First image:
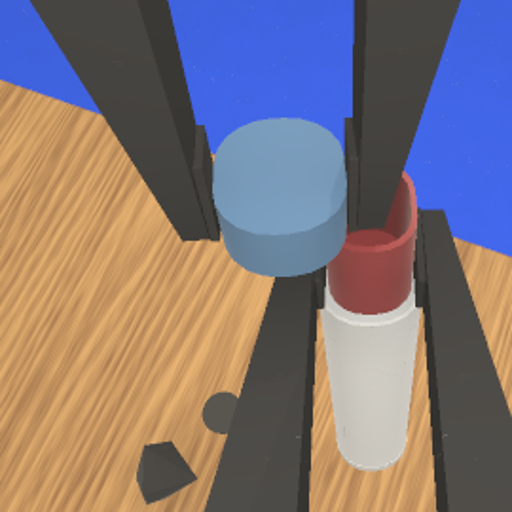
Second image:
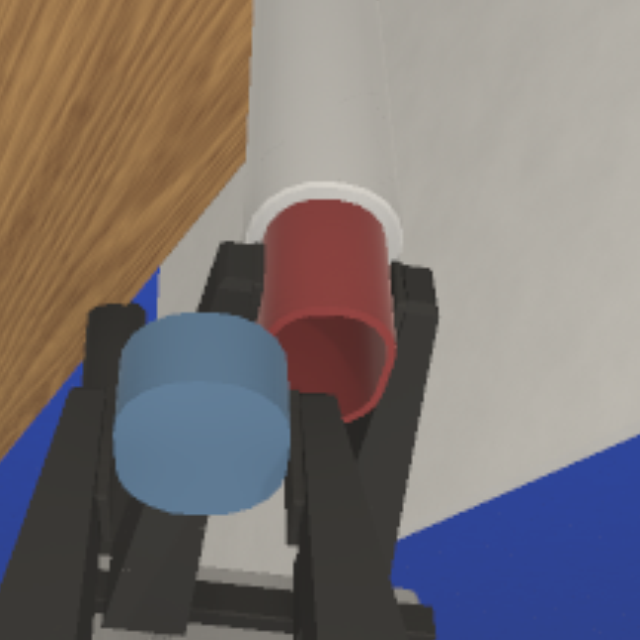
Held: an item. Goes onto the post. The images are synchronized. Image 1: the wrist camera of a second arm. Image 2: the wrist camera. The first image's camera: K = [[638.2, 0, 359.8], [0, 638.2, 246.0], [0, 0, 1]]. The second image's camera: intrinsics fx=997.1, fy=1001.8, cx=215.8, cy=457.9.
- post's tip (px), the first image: (369,204)
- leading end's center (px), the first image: (284,217)
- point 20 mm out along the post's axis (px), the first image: (368,133)
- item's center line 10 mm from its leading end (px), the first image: (281,183)
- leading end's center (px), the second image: (203,384)
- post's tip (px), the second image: (322,370)
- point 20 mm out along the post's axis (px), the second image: (325,477)
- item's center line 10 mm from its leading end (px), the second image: (202,436)
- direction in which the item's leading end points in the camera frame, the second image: [0.01, -0.78, 0.62]
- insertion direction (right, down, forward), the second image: [0.05, -0.78, 0.62]
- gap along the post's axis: 2 mm
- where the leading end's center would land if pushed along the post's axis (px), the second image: (203,376)
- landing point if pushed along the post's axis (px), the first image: (285,222)

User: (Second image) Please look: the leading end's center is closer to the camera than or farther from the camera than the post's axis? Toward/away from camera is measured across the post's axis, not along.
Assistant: farther

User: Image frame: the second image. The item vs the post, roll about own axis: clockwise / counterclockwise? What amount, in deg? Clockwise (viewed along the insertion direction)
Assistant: counterclockwise, 5 degrees

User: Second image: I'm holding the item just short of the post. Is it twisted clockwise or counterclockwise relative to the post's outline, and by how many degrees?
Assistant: Counterclockwise, 5 degrees.

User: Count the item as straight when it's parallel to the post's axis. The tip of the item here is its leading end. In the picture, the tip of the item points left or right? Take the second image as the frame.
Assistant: left

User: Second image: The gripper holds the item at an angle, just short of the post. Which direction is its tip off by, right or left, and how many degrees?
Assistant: Left, 2 degrees

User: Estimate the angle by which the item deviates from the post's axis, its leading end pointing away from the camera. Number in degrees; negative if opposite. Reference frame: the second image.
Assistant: 0

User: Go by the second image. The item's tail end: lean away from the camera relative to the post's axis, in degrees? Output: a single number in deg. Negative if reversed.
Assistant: 0
